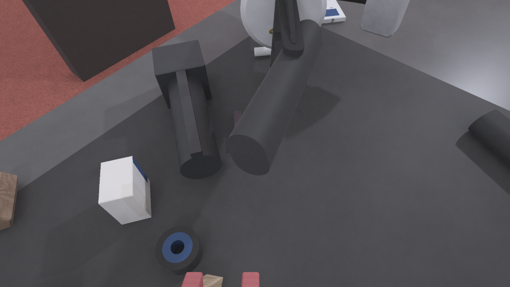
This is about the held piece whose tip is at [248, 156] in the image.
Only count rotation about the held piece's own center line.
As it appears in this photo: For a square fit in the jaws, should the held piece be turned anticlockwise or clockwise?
Clockwise
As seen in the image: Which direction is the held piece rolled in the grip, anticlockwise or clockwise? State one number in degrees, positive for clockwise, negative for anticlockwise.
-17
